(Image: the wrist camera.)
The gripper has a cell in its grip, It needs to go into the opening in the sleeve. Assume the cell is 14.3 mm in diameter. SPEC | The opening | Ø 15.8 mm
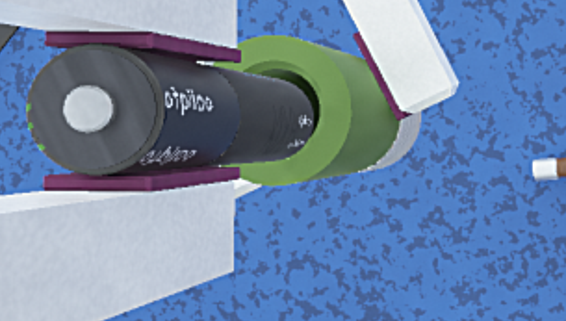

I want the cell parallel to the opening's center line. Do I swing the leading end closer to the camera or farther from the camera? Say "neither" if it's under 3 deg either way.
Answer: neither
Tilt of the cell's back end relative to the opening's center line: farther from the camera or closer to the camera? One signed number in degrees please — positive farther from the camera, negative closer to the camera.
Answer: -2.3
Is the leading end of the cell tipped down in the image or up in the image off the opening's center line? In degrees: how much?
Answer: down, 0.7 deg
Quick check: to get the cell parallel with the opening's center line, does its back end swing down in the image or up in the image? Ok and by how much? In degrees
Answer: down, 0.7 deg
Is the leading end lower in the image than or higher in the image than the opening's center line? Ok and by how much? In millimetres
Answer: lower, 2 mm
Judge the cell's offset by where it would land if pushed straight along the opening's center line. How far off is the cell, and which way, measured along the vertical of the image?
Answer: 2 mm toward the bottom
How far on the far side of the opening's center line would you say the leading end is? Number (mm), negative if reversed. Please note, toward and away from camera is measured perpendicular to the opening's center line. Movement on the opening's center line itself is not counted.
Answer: -4
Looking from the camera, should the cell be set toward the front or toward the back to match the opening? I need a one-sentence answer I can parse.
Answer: It should be set toward the back.
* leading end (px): x=272, y=119
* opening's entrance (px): x=274, y=110
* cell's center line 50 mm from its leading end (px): x=93, y=109
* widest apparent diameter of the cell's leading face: 86 px
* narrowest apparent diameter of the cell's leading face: 82 px
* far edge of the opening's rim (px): x=231, y=108
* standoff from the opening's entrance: 11 mm
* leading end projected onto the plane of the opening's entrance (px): x=296, y=120
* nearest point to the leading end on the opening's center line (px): x=247, y=108
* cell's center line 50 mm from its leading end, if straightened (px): x=73, y=113
